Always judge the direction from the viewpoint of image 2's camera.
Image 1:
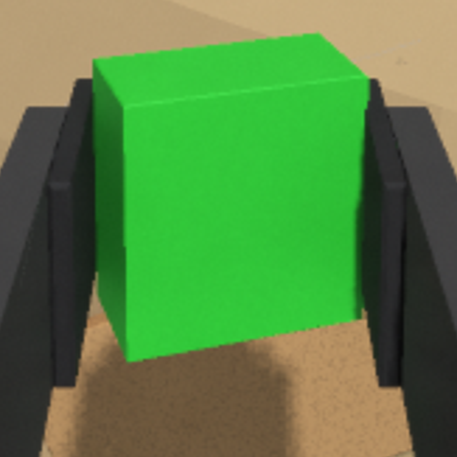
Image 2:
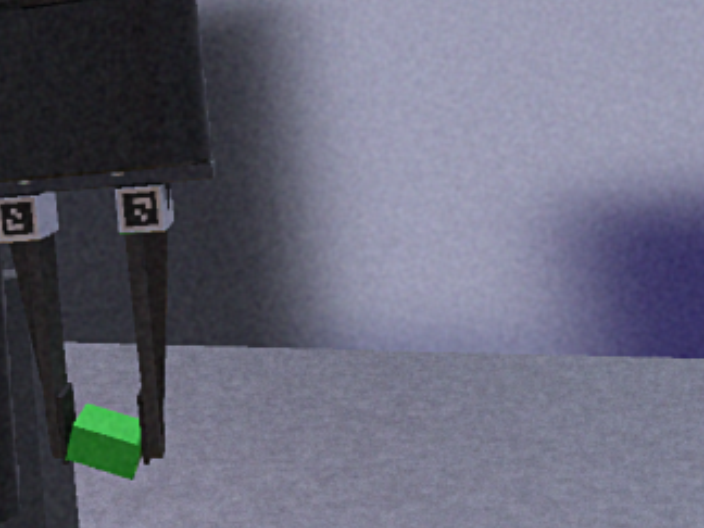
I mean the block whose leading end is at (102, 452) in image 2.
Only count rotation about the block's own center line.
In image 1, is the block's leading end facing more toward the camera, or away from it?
away
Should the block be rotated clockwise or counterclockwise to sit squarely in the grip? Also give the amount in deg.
18° counterclockwise
